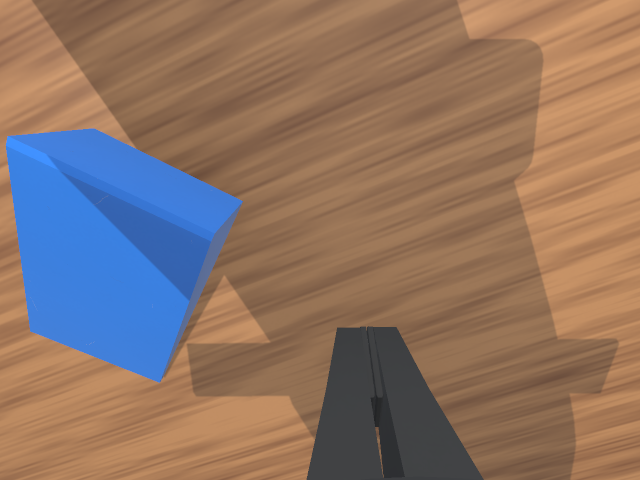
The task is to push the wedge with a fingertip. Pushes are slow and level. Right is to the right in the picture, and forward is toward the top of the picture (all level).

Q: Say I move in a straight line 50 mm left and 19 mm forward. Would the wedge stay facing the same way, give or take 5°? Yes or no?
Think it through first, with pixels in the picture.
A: The push goes from [365, 341] to [178, 277].
In the picture, it goes mostly left.
The center of mass is at [125, 254]. Projected to the push's height, it's at [121, 258].
The push's line passes through the center of mass.
Pushing left, through the center of mass, slides it with almost no turn.
Answer: Yes

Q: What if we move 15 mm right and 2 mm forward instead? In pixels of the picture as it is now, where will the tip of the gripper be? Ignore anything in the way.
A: [419, 336]
